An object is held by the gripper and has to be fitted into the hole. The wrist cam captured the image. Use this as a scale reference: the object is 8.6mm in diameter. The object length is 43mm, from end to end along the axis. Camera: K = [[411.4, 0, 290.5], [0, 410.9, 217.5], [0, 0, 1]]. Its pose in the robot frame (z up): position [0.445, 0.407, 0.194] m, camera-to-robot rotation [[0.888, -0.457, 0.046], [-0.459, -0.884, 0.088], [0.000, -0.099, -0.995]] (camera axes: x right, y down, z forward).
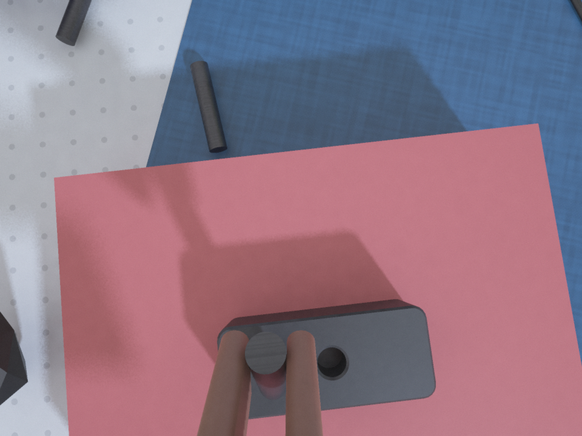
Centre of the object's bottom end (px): (273, 384)
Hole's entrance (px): (332, 362)
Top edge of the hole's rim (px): (331, 347)
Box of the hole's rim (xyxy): [317, 347, 346, 377]
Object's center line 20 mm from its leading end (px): (270, 372)
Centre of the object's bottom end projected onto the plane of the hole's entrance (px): (273, 382)
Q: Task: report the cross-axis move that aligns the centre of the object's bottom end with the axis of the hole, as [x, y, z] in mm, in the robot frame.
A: [18.4, -3.1, 0.0]
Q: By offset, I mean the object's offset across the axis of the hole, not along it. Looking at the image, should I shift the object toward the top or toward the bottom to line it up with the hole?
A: Shift it toward the top of the image.
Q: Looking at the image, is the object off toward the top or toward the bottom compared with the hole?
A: It's off toward the bottom of the image.
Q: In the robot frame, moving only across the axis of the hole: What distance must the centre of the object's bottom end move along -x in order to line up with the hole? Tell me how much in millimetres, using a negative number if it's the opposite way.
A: -18.4
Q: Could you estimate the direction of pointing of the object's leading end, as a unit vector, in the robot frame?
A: [-0.19, -0.37, -0.91]
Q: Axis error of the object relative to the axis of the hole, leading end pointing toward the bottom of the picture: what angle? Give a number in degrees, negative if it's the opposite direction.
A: 25
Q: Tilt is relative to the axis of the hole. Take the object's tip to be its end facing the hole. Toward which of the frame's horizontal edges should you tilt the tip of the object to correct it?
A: Toward the top edge
